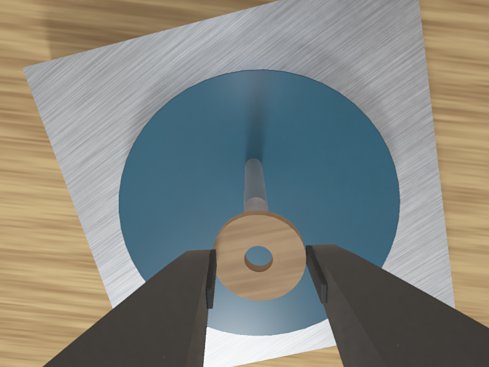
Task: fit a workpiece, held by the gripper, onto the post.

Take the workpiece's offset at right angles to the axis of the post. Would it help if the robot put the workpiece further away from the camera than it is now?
No
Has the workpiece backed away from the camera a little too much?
Yes
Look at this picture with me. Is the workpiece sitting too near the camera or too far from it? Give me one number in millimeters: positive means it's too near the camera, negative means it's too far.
-9.4 mm
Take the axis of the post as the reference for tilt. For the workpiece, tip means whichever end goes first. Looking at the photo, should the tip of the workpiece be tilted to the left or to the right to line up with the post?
To the left.
